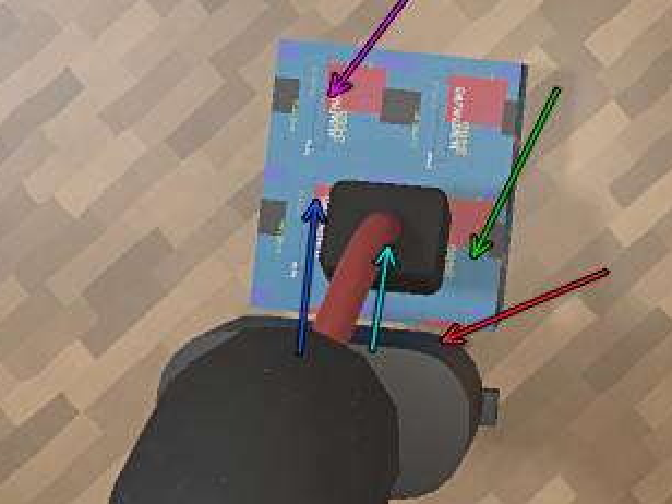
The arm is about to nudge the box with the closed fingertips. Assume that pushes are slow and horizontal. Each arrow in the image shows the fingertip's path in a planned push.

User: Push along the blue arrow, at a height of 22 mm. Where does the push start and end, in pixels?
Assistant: From [299, 353] to [316, 202]

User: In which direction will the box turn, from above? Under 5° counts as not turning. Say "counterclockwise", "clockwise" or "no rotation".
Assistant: clockwise
